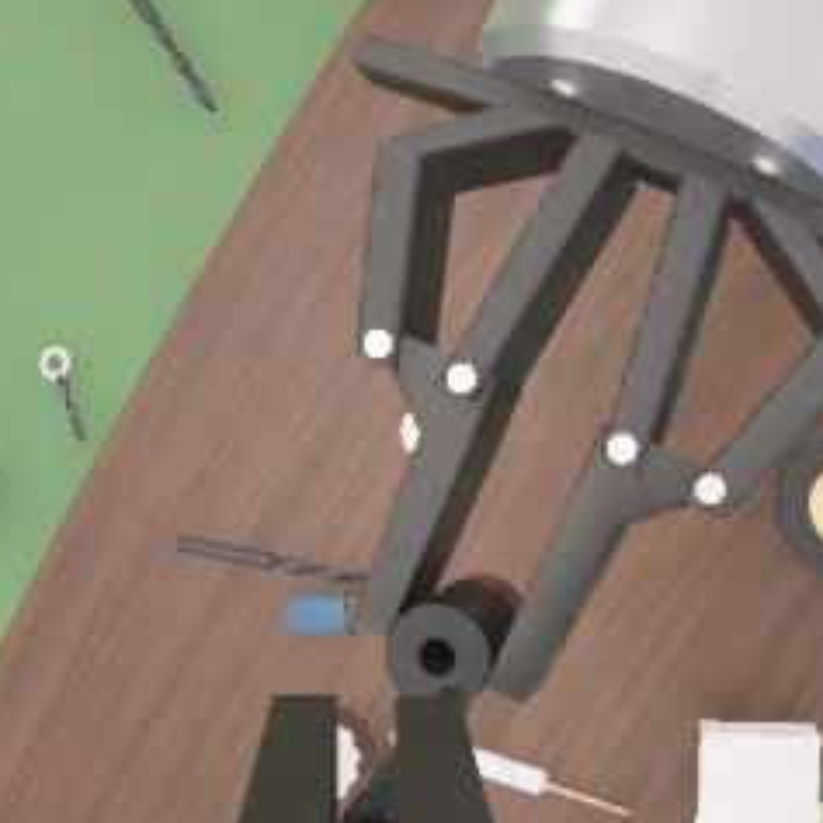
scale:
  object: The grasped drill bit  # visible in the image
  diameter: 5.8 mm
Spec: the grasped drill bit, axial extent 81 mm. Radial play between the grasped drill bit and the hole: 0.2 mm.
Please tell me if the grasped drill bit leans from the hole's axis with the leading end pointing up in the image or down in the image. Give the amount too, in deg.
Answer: down, 4.9°

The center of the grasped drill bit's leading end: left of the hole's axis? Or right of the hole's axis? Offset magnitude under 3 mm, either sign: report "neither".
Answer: right

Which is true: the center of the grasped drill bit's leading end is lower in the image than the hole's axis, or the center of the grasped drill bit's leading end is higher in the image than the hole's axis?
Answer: lower

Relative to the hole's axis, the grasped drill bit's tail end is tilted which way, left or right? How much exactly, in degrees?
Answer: right, 8.5°

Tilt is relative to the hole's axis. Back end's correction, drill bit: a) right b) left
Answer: b
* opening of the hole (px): (435, 658)
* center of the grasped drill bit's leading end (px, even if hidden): (452, 703)
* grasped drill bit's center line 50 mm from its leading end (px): (396, 784)
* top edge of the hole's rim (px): (435, 640)
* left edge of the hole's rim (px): (417, 657)
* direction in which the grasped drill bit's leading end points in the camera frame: [0.19, -0.20, 0.96]
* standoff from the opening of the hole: 11.2 mm
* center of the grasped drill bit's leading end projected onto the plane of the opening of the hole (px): (471, 684)
